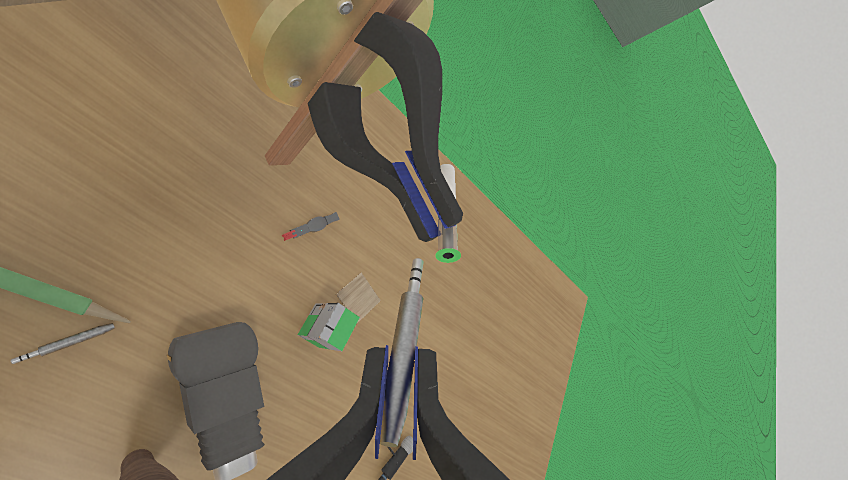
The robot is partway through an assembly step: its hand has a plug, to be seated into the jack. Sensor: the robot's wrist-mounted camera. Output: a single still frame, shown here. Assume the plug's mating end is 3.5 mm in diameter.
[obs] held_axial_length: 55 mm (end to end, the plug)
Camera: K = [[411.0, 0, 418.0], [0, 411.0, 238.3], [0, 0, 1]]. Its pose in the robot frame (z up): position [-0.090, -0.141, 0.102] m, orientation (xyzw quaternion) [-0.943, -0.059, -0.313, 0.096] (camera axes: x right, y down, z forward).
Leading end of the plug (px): (418, 260)
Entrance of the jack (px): (448, 255)
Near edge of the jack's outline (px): (448, 252)
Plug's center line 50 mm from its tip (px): (391, 424)
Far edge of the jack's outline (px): (448, 258)
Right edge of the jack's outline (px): (453, 255)
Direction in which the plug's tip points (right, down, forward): [0.13, -0.76, 0.64]
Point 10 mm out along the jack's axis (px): (448, 282)
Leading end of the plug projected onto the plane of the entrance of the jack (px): (418, 254)
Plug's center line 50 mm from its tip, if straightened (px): (413, 429)
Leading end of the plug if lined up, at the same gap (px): (448, 261)

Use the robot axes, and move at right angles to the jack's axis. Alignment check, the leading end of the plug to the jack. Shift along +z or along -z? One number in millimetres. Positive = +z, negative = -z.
5.6

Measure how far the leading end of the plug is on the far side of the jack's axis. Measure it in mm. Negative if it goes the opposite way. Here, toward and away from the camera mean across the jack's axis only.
-0.7

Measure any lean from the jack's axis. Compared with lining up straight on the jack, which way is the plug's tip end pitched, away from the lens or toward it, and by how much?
Away from the lens, 4°

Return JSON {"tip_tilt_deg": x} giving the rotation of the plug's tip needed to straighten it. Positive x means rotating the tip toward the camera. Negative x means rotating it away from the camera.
{"tip_tilt_deg": 4}

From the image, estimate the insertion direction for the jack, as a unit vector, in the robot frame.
[0.22, 0.92, -0.33]

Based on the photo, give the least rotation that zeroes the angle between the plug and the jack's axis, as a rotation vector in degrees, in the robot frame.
[0, 3, 7]
